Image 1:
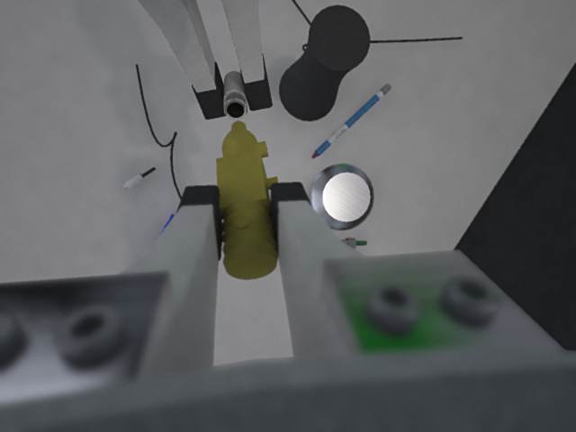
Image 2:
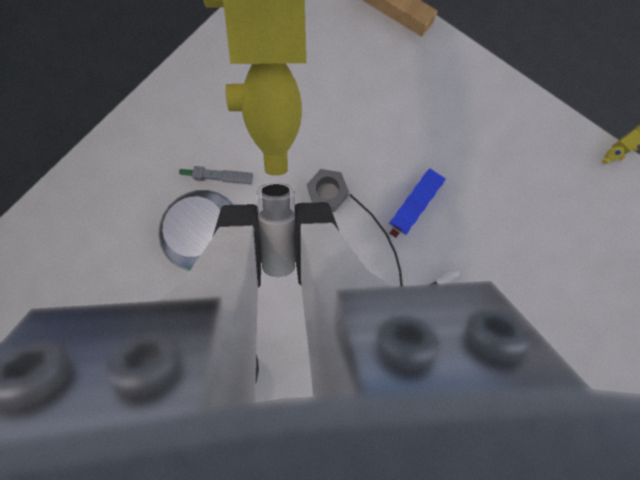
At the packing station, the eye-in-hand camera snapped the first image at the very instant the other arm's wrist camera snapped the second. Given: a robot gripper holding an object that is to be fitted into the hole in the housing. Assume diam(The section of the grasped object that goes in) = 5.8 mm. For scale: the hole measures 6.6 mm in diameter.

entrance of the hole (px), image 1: (235, 110)
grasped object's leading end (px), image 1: (238, 126)
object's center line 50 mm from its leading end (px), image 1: (247, 225)
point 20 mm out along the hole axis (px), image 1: (236, 141)
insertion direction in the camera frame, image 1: [-0.13, -0.75, 0.65]
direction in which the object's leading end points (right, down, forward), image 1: [-0.16, -0.75, 0.64]
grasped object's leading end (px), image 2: (276, 171)
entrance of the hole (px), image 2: (275, 190)
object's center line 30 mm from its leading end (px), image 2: (266, 28)
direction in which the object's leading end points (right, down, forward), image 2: [-0.01, 0.83, 0.56]
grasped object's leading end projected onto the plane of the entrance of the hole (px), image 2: (276, 179)
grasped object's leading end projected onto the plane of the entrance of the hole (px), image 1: (238, 123)
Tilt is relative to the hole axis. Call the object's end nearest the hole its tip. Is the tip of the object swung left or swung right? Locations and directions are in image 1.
It's swung left.
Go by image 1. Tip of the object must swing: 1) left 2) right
2
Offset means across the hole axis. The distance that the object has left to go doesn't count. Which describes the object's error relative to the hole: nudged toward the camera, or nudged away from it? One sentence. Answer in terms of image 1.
It's nudged away from the camera.
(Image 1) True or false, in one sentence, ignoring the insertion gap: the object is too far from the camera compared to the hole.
True, it is too far from the camera.
